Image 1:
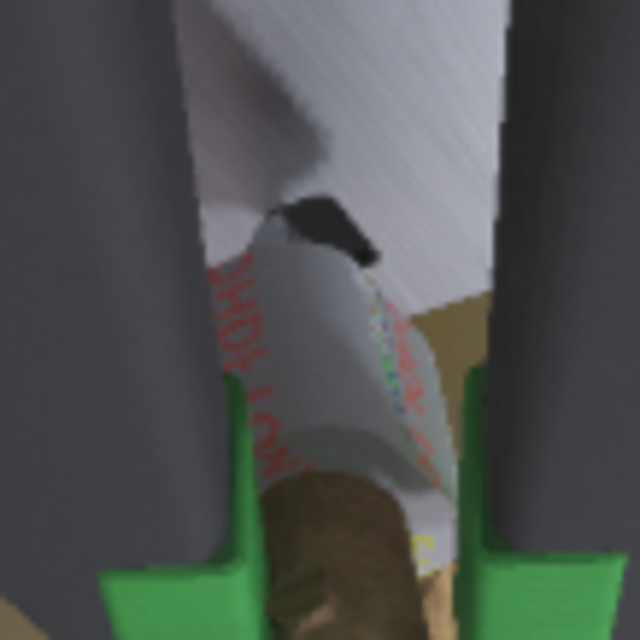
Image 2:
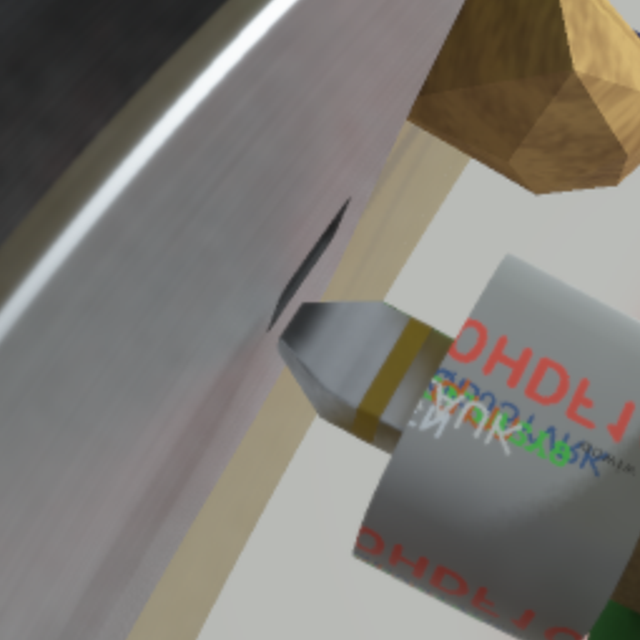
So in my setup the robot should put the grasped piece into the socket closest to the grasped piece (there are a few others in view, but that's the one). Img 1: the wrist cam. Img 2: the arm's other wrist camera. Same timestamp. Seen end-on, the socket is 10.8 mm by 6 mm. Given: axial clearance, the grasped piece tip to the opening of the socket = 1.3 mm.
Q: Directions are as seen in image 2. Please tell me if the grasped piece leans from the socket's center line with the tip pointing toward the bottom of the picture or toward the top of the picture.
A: Down

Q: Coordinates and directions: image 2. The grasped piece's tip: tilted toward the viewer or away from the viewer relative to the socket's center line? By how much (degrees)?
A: 5° away

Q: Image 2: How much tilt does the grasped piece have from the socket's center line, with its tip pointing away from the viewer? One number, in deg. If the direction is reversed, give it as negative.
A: +5

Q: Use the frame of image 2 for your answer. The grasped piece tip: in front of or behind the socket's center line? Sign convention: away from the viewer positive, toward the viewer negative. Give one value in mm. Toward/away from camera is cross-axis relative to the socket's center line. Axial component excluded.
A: -1.0
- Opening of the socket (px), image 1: (323, 238)
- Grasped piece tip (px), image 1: (280, 228)
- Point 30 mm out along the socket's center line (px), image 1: (339, 532)
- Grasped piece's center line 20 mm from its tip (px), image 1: (313, 414)
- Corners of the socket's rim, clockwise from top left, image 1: (263, 216), (326, 194), (379, 260), (320, 280)
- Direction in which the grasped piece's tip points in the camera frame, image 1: [-0.15, -0.88, 0.46]
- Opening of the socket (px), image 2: (309, 263)
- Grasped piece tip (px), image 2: (289, 326)
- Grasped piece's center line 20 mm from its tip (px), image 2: (514, 444)
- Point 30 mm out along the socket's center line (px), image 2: (627, 455)
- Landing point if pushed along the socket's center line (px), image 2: (275, 317)
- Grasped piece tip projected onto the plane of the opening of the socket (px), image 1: (280, 216)
